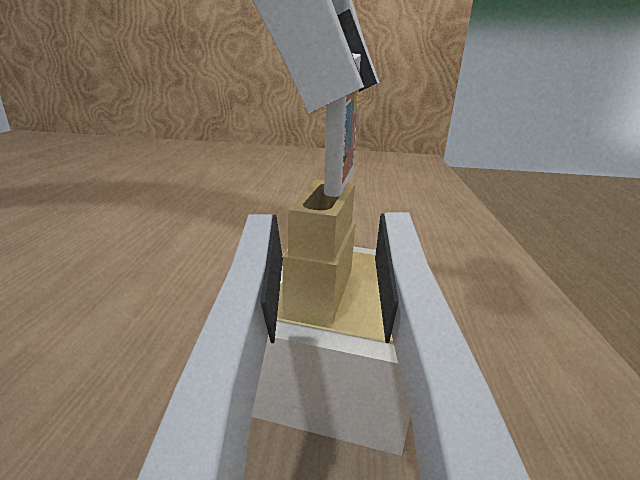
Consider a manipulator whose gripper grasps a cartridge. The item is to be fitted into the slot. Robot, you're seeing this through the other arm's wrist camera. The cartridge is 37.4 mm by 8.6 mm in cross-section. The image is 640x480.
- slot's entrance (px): (325, 195)
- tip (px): (339, 181)
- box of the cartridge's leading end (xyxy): [322, 168, 354, 198]
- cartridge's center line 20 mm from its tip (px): (341, 145)
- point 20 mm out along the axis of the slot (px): (327, 156)
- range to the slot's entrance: 18.9 cm
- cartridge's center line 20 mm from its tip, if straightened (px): (342, 143)
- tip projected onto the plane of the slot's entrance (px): (339, 188)
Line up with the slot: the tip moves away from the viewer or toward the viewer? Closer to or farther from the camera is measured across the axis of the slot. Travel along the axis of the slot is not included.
toward
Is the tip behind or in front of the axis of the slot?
behind
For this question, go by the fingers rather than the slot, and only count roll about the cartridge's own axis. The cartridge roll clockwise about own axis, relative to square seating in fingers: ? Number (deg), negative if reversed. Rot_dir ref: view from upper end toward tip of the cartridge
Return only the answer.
0
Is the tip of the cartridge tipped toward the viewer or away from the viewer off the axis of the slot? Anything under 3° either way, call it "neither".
away
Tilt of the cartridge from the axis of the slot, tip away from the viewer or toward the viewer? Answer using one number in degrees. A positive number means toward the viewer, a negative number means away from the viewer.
-7
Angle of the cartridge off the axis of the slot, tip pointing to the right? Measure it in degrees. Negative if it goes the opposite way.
1
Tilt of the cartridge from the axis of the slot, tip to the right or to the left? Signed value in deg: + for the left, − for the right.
-1
